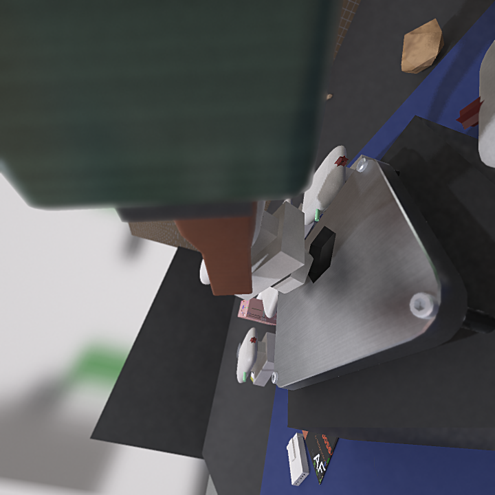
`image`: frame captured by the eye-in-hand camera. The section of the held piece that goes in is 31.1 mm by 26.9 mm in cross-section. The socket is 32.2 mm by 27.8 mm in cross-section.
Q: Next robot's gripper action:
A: Tilt the held piece's back end 12° toward the bottom of the picture and 11° to the far side, pivoting on its leading end. Shift the held piece 12.5 mm toward the top of the picture and 15.4 mm to the near side. Then push it straight in.
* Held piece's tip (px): [295, 270]
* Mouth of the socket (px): [319, 253]
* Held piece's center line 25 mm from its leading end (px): [261, 251]
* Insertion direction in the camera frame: [0.96, 0.28, 0.10]
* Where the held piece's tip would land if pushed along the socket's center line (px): [302, 272]
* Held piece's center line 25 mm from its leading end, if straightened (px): [255, 259]
